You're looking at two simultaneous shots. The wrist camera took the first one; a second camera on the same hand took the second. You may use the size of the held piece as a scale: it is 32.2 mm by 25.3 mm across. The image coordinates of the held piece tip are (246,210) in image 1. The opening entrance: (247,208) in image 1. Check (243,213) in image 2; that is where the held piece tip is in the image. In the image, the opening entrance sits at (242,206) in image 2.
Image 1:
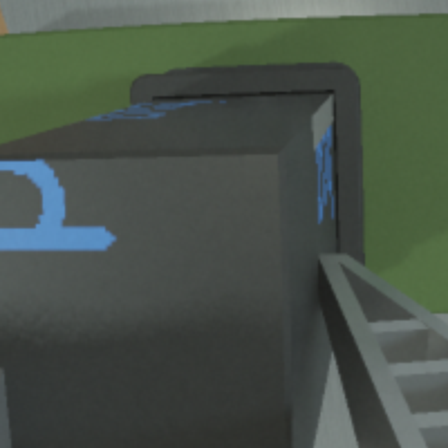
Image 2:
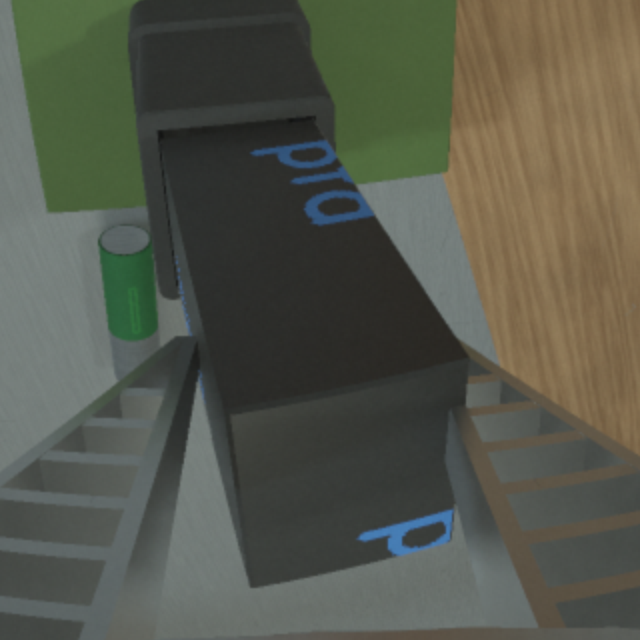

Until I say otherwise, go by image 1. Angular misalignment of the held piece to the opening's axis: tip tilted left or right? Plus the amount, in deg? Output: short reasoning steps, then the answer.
Tip at (246,210)
50 mm back along its center line: (166,310)
If it were straight, that would be at (206,275)
The difference has a component of 40.7 px left
At about 11.06 px/mm, that's 40.7 / 11.06 = 3.7 mm
Its tail end leans asin(3.7 / 50) = 4° that way, so its tip points right
Answer: Right, 4 deg
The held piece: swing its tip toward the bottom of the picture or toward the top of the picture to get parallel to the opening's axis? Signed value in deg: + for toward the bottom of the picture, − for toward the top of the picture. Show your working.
Tip at (246,210)
50 mm back along its center line: (166,310)
If it were straight, that would be at (206,275)
The difference has a component of 37.2 px toward the bottom of the picture
At about 10.91 px/mm, that's 37.2 / 10.91 = 3.4 mm
Its tail end leans asin(3.4 / 50) = 4° that way, so its tip points toward the top of the picture
Answer: 4
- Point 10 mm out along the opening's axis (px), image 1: (241,217)
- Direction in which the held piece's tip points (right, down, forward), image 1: [0.22, -0.16, 0.96]
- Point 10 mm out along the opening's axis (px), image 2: (249,240)
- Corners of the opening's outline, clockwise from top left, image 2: (157,130), (316,115), (319,271), (176,287)
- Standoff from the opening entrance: 2.1 mm
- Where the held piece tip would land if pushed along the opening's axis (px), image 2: (242,206)
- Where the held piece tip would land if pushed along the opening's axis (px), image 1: (247,209)
